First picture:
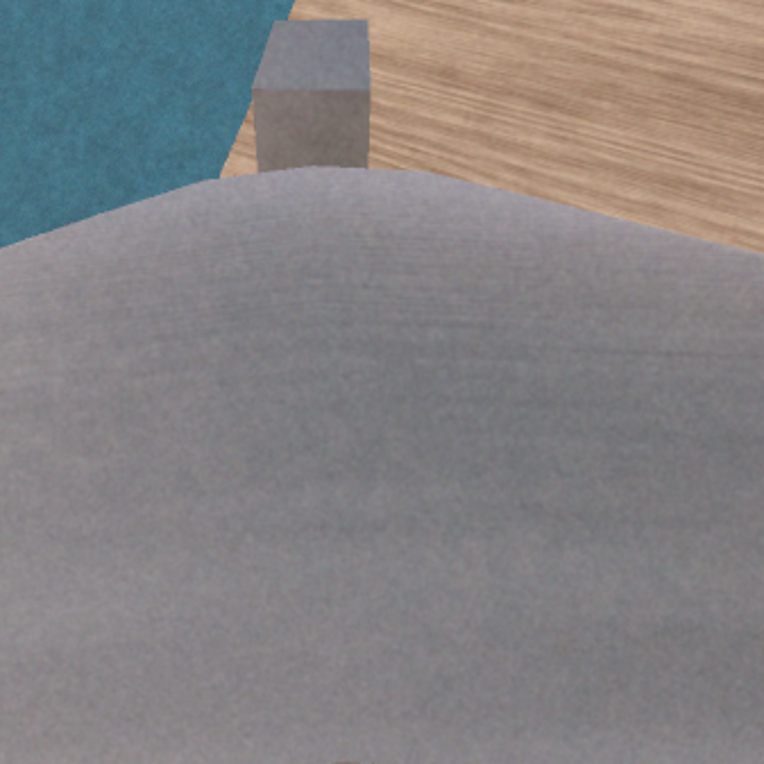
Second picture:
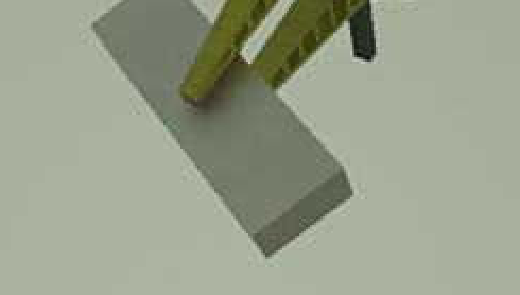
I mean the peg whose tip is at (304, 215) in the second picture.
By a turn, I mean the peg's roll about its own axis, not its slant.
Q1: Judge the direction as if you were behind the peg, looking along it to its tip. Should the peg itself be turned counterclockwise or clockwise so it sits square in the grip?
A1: counterclockwise
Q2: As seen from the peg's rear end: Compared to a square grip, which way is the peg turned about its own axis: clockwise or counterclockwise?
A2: clockwise
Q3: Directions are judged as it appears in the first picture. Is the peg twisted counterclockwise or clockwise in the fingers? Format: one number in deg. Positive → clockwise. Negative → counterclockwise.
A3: 4
